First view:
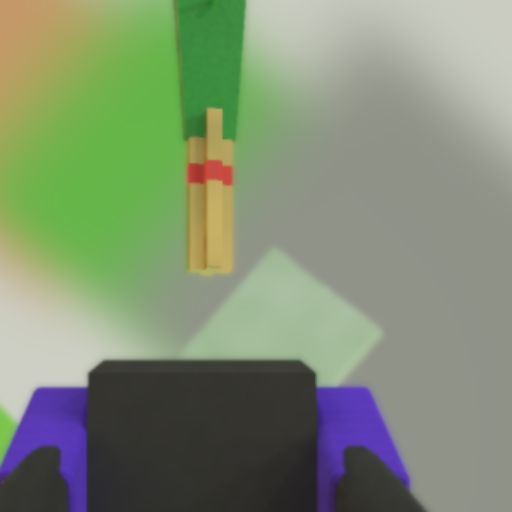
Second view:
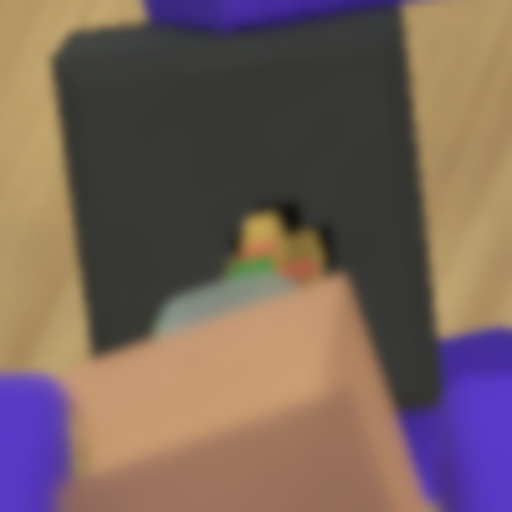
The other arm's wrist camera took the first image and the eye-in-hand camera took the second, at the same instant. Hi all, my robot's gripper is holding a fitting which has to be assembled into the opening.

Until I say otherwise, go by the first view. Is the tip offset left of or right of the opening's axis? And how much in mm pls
right, 2 mm
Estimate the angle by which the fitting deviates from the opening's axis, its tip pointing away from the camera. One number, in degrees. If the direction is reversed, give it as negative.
0
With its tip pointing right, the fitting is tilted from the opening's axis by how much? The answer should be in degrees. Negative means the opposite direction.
0
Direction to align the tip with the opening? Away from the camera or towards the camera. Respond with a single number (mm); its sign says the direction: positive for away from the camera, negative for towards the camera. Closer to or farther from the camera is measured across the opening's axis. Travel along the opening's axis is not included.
0
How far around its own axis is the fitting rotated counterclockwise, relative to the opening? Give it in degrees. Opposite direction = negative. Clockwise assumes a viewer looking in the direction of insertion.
13
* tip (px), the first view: (209, 271)
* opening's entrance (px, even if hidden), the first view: (193, 365)
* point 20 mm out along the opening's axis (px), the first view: (193, 202)
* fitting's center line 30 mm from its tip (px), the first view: (209, 28)
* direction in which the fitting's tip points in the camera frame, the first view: [0.00, 1.00, -0.02]
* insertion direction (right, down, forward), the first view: [0.00, 1.00, -0.02]
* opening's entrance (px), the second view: (282, 253)
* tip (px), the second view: (275, 256)
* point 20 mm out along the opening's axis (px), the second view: (279, 317)
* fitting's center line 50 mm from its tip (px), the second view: (261, 465)
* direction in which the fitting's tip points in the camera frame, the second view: [0.03, -0.27, 0.96]
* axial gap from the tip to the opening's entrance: 11 mm
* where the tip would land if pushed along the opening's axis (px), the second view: (278, 223)
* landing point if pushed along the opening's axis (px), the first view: (209, 365)
